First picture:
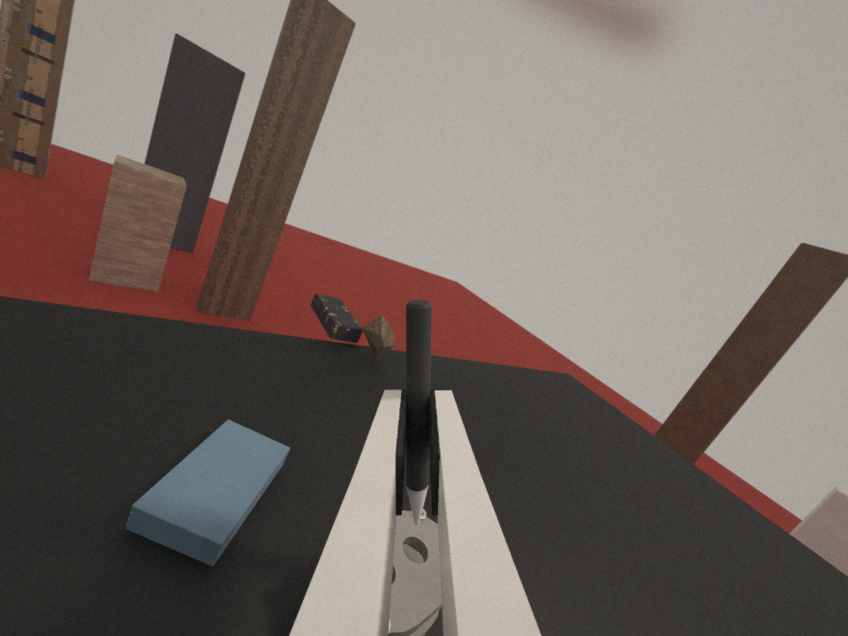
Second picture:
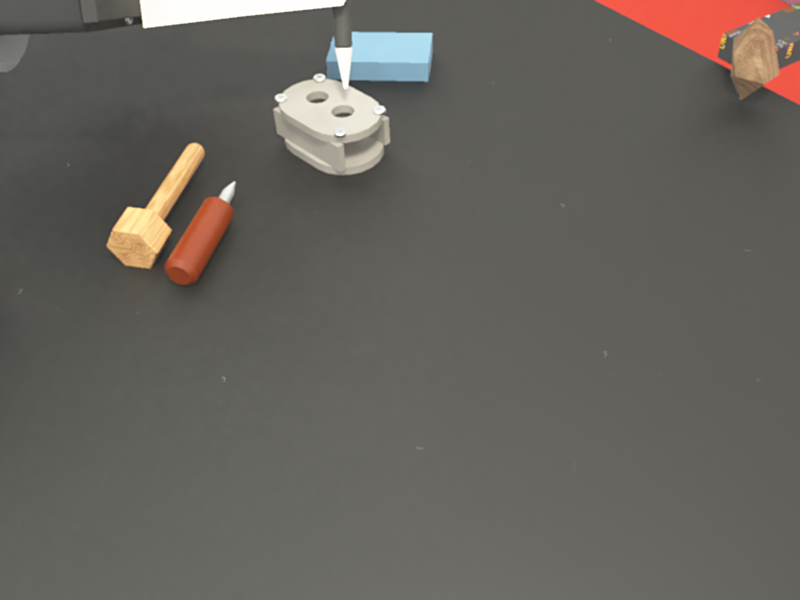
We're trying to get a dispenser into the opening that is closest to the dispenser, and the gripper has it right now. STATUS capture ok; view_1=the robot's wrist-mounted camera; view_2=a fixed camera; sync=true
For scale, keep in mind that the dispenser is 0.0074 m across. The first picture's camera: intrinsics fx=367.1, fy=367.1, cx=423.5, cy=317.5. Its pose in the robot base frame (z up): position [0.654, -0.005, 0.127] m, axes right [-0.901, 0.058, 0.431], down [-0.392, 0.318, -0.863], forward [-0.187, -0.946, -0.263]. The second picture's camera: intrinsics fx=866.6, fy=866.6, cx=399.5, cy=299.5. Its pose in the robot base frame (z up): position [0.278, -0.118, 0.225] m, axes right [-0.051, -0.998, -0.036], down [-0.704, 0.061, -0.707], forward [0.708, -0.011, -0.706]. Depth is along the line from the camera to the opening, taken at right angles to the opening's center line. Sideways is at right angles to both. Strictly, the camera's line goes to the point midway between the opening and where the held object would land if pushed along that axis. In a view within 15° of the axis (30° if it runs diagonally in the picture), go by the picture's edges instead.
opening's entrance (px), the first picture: (415, 549)
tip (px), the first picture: (416, 523)
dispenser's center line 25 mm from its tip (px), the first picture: (417, 464)
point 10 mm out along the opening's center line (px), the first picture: (427, 529)
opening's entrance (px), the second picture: (342, 111)
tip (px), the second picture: (345, 88)
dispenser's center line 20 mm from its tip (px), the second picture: (343, 39)
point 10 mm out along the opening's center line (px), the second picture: (340, 90)
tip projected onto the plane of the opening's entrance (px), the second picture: (347, 106)
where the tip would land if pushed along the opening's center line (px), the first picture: (406, 541)

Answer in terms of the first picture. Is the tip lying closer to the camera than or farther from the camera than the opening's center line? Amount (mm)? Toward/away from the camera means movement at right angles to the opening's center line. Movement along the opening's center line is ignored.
0.1 mm farther

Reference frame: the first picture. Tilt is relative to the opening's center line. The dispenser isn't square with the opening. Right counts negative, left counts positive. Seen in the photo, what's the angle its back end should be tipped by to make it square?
-22.3°

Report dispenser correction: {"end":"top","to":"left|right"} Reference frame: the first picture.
{"end":"top","to":"right"}

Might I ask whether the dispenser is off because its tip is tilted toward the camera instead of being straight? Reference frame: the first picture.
No

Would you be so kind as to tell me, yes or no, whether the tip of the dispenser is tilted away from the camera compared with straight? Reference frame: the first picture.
Yes
